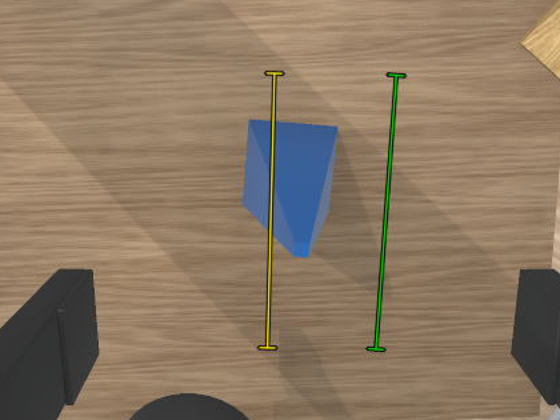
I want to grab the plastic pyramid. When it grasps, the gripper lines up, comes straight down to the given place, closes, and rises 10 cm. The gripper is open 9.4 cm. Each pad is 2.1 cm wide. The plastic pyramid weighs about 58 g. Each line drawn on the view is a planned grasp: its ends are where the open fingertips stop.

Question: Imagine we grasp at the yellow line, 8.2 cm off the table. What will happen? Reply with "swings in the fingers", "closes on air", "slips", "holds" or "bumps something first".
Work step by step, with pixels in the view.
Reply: Open fingertips: (267, 347) and (274, 73)
Way in: clear.
The fingers overlap it by 2.1 cm from their tips.
Width at the pads: 1.1 cm
Once gripped, the pads press on it about 10° from head-on.
Weight: about 58 g
Center of mass: (291, 182), 0.3 cm horizontally from the middle of where it's gripped
The pads can hold that.
Answer: holds
